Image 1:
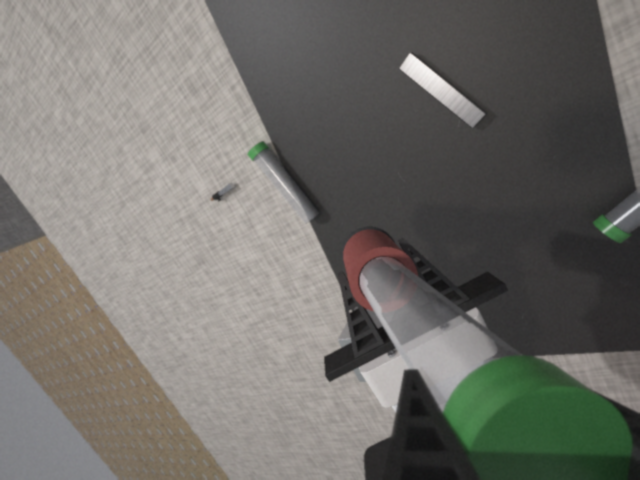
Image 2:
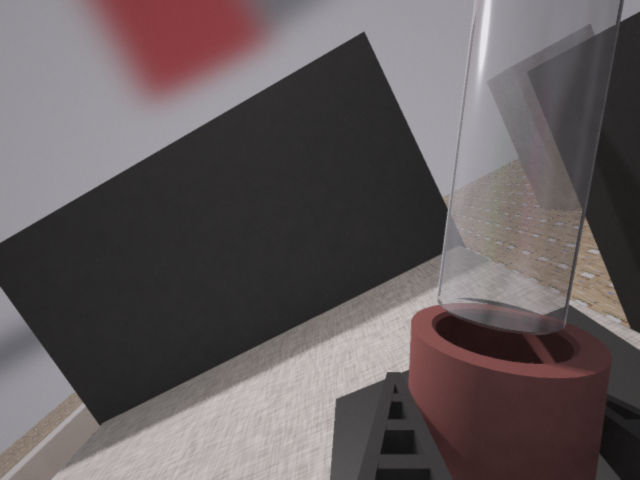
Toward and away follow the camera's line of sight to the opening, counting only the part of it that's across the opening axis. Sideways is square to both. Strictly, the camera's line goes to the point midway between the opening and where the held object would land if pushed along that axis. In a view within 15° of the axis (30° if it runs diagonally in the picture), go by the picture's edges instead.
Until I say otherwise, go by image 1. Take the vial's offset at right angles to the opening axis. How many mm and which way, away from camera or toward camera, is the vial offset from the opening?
2 mm toward the camera.
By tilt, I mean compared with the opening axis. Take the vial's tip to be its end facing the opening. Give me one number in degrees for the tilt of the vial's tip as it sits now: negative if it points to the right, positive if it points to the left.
+4°
